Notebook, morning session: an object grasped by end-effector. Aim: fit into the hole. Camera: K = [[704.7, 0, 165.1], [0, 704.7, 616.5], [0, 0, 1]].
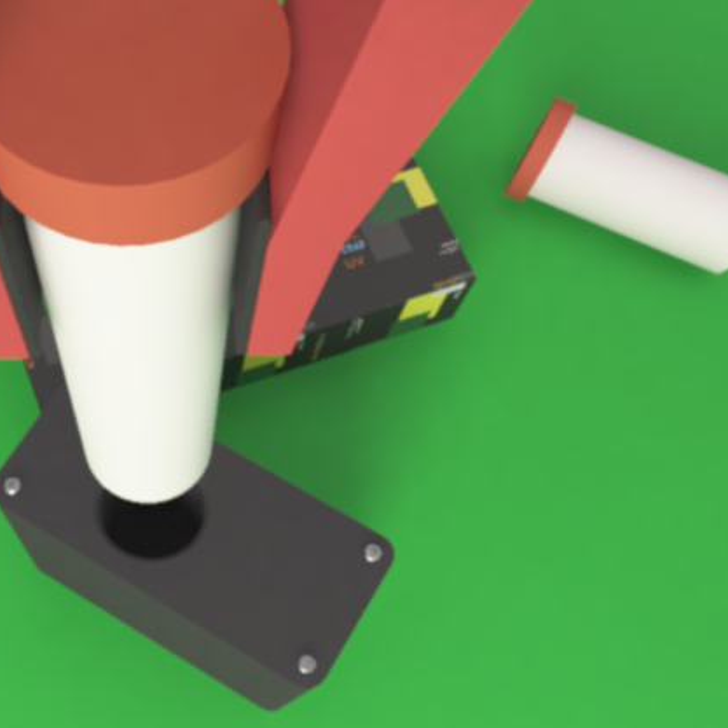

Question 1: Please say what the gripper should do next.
It's lined up and straight, so slide it straight in.
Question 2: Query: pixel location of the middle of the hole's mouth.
(152, 505)
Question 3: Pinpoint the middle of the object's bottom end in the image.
(148, 444)
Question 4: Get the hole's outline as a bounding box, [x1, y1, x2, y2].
[98, 456, 205, 556]
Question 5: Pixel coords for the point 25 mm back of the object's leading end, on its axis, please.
(144, 376)
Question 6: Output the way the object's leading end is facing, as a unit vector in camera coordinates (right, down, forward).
[0.00, 0.22, 0.98]
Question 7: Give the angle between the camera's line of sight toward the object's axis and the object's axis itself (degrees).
26
